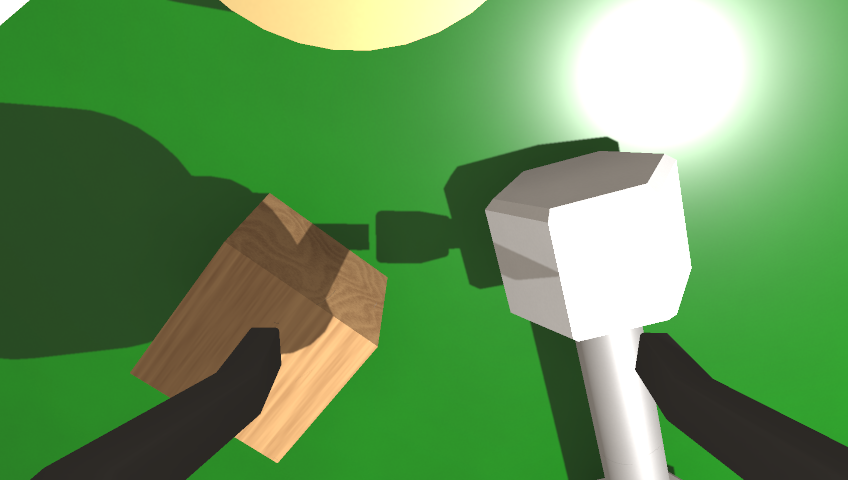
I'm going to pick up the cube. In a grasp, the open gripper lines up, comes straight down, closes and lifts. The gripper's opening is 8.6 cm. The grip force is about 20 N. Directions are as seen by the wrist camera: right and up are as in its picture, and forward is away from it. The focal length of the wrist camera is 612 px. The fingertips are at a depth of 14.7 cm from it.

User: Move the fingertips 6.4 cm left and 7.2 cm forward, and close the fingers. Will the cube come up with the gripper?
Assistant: Yes

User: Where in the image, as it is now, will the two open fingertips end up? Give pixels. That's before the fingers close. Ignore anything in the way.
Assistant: (148, 313) and (388, 316)

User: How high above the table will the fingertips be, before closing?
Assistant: 2.6 cm

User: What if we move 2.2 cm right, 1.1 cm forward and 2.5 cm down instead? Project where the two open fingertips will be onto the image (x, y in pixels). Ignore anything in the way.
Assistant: (374, 439) and (707, 443)

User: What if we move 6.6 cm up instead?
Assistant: (280, 73) and (637, 79)
